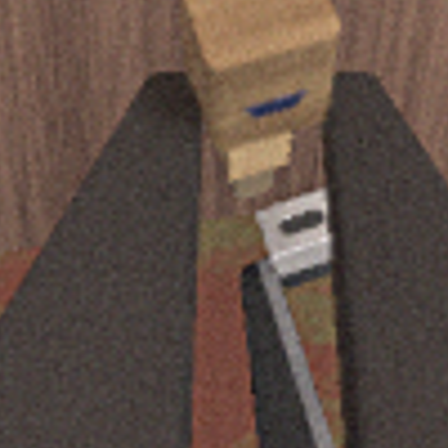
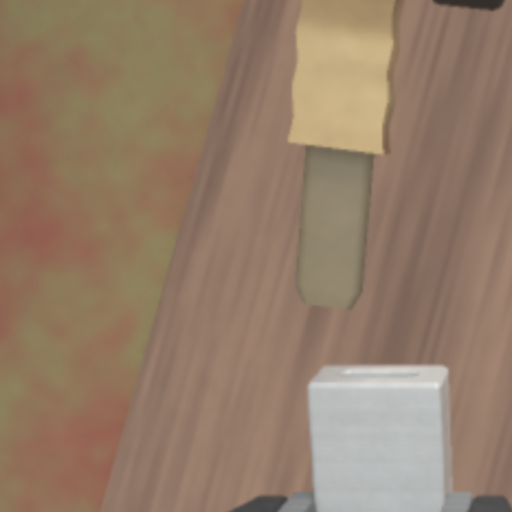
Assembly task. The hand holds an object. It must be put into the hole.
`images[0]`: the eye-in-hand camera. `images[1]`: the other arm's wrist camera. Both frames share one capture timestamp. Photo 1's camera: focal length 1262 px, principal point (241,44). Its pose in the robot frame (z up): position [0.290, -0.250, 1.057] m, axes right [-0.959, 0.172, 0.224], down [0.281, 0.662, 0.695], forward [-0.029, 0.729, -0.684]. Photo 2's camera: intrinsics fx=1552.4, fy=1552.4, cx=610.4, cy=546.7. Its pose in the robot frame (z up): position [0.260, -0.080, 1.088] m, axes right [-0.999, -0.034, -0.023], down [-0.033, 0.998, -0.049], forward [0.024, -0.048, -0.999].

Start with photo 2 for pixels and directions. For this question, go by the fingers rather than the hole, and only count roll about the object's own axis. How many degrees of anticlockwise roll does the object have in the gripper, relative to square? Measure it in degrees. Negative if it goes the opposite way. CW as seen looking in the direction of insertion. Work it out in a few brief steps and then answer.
Across its tip, its midline runs from (303,302) to (351,309)
Square in the fingers, that would run from (305,302) to (349,309)
So it's rolled about 18° anticlockwise
Answer: +18
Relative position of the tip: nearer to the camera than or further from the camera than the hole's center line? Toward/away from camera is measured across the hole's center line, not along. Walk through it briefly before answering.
Photo 2: tip at (327,306), hole at (379,373)
Photo 1: tip at (252,191), hole at (301,221)
Let g be the gap along the axis, d the offset away from photo 2's camera, and s the offset to the right in photo 2
s ≈ -4.2 mm
In photo 2 it looks 6.2 mm out along the axis: 0.98 g + 0.22 d = 6.2
In photo 1 it looks 5.7 mm out along the axis: 0.22 g + 0.94 d + 0.25 s = 5.7
Solving: g = 5.0 mm, d = 6.0 mm
Answer: further
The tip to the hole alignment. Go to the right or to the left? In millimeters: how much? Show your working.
Tip at (327,306), hole at (379,373)
Gap along the axis ≈ 5.0 mm
Pushed straight in, it lands at (330,360)
Its miss has a component of 47.7 px to the left
Scale that way ≈ 11.31 px/mm
Offset = 47.7 / 11.31 = 4.2 mm
Answer: right, 4.2 mm
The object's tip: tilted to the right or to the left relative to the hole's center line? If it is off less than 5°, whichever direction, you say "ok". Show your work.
Tip at (327,306)
20 mm back along its center line: (346,76)
If it were straight, that would be at (313,74)
The difference has a component of 32.9 px to the right
At about 11.75 px/mm, that's 32.9 / 11.75 = 2.8 mm
Its back end leans asin(2.8 / 20) = 8° that way, so its tip points to the left
Answer: left
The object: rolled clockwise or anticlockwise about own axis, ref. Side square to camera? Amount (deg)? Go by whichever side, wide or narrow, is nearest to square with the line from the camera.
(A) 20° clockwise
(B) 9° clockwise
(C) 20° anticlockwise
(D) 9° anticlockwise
B
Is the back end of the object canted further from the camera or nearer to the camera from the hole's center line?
further
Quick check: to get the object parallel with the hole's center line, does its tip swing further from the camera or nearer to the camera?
further
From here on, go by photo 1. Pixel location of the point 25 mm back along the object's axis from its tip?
(254,119)
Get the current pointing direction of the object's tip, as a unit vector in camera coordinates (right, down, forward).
[0.00, 0.46, 0.89]
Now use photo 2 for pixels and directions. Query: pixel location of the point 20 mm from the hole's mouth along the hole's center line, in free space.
(367,139)
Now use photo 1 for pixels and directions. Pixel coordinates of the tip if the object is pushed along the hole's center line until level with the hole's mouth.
(255,199)
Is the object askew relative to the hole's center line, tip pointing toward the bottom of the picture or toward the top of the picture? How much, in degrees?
down, 7°
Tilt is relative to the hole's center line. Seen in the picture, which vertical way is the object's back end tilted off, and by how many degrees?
Up, 7°
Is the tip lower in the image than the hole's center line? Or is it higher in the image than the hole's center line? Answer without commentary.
higher
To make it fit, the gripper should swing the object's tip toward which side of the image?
Right
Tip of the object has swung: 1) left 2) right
1
